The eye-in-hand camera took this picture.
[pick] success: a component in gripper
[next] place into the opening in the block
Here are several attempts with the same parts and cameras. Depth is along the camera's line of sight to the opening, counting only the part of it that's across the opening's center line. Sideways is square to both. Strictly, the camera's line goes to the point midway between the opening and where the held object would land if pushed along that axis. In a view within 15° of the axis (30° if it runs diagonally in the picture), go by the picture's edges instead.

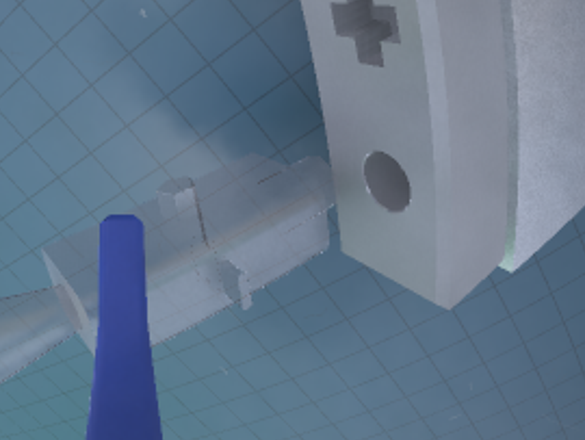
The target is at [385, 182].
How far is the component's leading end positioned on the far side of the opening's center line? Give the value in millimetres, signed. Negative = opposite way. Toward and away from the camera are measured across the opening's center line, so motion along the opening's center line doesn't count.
15.7

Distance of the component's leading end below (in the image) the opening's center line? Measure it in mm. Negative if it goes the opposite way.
-6.7

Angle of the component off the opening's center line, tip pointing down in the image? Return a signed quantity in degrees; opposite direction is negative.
1

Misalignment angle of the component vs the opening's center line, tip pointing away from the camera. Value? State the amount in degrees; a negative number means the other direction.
2
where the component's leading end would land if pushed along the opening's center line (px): [326, 177]

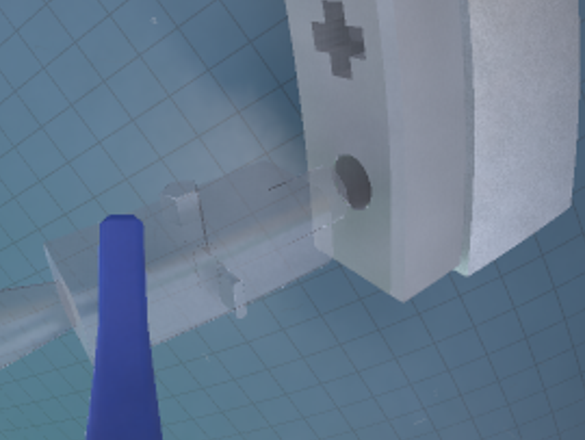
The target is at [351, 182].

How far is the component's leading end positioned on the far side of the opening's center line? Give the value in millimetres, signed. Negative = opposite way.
0.0

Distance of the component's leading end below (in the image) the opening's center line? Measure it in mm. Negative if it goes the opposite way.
0.0

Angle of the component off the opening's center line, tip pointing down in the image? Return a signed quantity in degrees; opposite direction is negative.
0

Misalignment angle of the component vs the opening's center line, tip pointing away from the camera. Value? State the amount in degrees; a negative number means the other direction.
0
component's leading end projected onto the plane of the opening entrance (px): [351, 182]

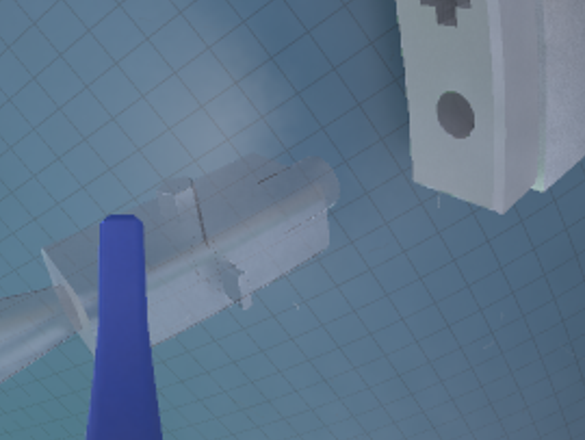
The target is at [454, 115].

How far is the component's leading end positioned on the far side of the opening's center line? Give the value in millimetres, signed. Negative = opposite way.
1.1

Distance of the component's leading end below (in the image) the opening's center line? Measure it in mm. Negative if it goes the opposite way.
-3.0

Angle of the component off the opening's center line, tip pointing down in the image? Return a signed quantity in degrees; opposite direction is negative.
0

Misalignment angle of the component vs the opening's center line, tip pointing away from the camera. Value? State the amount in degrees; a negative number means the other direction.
0
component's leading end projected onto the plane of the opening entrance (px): [445, 106]

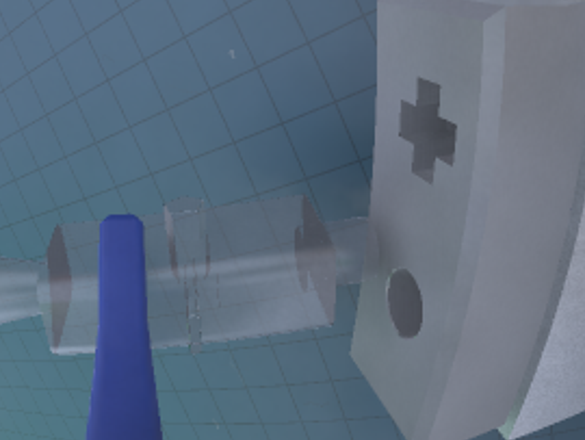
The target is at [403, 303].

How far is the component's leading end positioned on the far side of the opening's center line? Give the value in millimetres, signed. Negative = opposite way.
5.9

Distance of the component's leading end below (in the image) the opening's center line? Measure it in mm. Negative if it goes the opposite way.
-10.4

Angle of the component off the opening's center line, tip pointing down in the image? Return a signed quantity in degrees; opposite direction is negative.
2

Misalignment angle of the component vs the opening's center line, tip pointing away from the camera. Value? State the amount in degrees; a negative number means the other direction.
-10
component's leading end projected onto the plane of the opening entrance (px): [376, 246]
